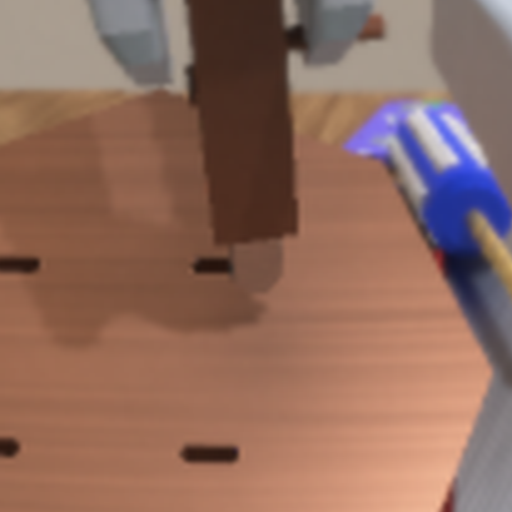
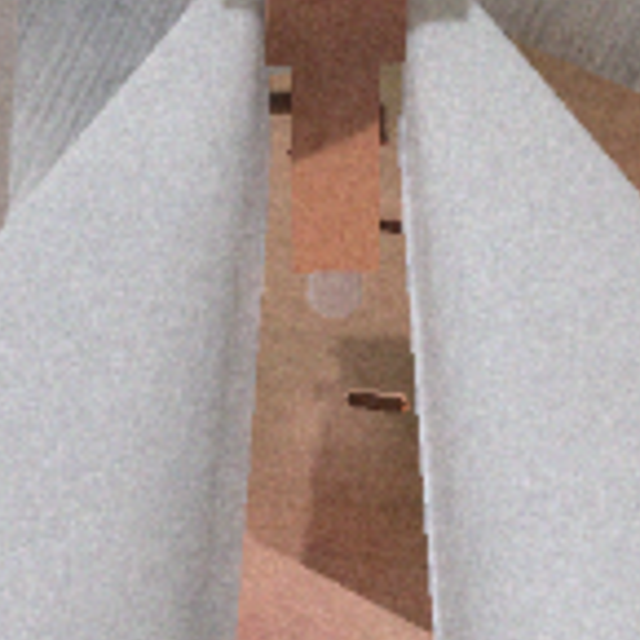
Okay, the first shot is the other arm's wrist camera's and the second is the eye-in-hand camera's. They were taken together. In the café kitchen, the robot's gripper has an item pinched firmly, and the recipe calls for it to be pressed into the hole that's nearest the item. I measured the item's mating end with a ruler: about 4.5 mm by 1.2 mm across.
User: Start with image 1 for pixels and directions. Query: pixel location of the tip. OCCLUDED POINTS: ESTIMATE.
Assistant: (259, 291)

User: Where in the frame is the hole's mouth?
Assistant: (217, 265)

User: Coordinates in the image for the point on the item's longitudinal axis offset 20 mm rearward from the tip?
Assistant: (247, 153)

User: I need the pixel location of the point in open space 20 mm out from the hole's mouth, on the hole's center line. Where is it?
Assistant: (196, 158)

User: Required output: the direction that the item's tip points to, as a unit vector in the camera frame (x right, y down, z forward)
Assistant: [0.11, 0.71, 0.69]

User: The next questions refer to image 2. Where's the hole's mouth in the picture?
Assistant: (376, 401)

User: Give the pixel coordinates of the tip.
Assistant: (335, 316)

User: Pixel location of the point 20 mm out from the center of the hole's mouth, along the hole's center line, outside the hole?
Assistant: (386, 254)

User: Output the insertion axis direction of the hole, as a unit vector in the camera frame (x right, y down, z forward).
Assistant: [-0.02, 0.67, 0.74]

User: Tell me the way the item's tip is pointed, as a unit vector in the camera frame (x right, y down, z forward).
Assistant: [0.00, 0.58, 0.82]

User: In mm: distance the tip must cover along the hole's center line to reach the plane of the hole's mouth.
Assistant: 4.6 mm

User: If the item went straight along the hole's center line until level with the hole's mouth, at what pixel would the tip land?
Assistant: (333, 348)

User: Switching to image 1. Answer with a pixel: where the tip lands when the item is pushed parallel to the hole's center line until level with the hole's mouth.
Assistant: (261, 311)

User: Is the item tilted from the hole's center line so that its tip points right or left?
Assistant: left

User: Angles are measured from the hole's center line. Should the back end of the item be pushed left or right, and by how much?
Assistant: Left, 2°

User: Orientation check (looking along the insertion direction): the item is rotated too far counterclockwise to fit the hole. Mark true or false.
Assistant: True

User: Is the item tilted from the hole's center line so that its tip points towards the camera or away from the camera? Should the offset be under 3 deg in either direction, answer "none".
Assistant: towards

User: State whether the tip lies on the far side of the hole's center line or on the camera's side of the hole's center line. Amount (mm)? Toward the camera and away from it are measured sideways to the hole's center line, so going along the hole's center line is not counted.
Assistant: 5.4 mm to the camera's side

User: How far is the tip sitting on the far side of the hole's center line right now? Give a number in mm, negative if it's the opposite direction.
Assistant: -5.4

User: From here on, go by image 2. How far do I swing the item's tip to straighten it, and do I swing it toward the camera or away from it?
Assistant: 7°, toward the camera

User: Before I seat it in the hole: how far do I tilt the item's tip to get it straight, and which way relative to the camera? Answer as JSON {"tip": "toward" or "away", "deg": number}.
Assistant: {"tip": "toward", "deg": 7}
